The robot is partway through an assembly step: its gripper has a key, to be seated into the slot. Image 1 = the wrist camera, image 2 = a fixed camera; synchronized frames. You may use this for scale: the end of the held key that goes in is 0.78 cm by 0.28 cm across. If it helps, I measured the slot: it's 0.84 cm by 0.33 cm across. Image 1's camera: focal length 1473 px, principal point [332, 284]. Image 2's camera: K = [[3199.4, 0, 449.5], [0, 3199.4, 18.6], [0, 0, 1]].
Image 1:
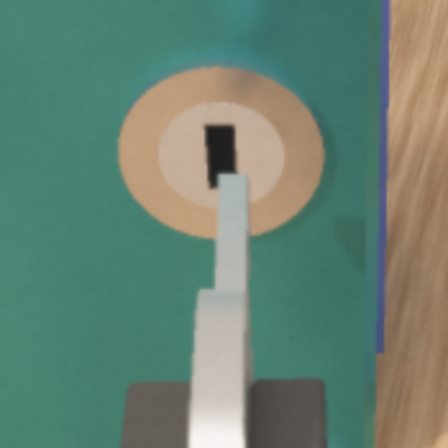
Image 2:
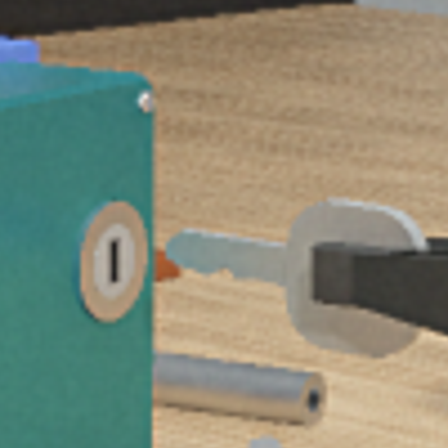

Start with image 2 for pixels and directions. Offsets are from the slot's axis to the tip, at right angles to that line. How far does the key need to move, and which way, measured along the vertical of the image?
3.7 mm toward the bottom

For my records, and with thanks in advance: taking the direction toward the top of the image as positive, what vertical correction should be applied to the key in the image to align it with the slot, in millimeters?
-3.7 mm

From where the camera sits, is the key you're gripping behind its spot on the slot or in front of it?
Behind

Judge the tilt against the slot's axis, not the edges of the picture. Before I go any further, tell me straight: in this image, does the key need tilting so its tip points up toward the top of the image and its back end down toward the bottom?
No

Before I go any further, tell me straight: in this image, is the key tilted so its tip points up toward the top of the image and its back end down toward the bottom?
Yes

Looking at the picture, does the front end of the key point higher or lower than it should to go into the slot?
higher
